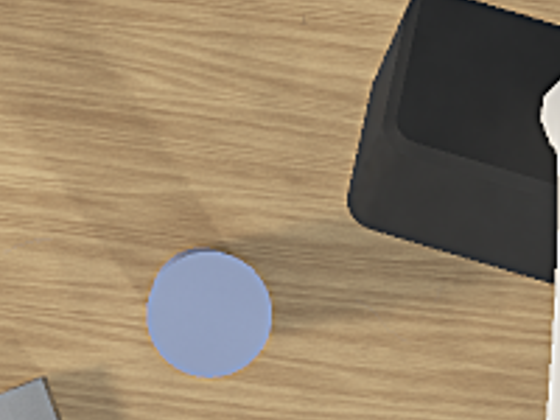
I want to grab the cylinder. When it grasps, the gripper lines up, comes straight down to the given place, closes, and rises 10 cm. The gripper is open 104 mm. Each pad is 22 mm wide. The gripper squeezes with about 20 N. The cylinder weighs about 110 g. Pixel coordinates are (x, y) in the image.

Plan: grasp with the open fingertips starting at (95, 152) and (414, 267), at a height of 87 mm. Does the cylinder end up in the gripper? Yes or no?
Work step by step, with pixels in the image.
Way in: clear.
Between the pads: nothing. They close 5 mm to the side of it.
Answer: No
